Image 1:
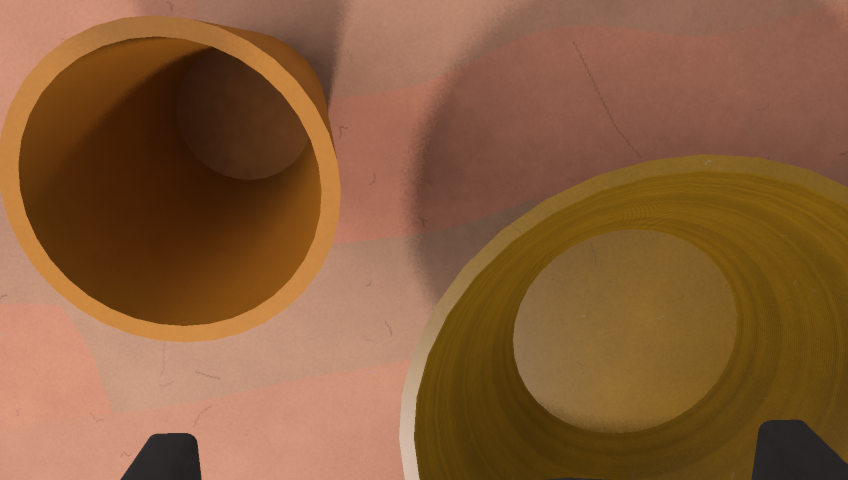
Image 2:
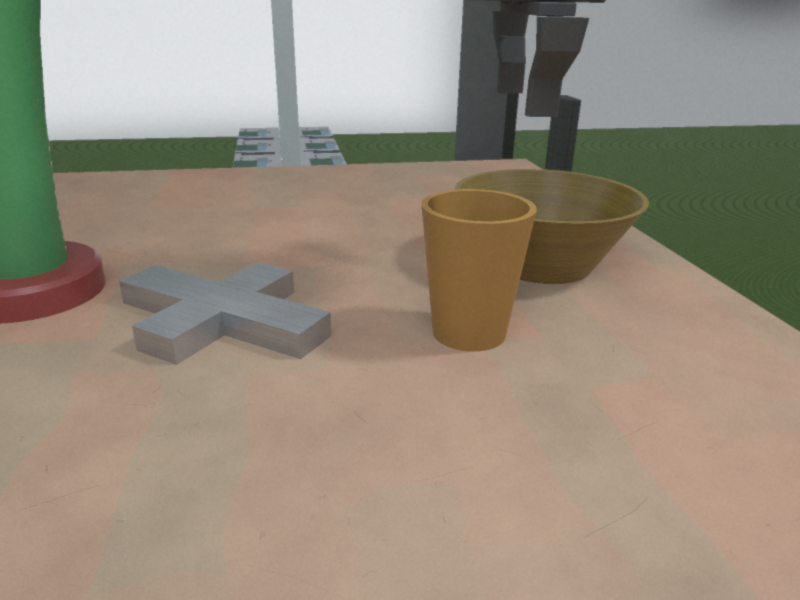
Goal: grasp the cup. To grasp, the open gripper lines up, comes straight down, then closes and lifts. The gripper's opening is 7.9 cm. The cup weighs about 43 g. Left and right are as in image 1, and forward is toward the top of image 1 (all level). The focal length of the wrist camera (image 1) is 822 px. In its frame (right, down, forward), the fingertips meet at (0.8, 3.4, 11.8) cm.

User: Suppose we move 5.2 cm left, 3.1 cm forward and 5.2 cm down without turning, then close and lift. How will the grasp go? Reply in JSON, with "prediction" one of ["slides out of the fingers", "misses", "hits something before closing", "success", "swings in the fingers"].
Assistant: {"prediction": "success"}

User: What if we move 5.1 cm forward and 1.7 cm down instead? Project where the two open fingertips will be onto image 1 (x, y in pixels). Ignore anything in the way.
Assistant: (197, 104) and (750, 97)
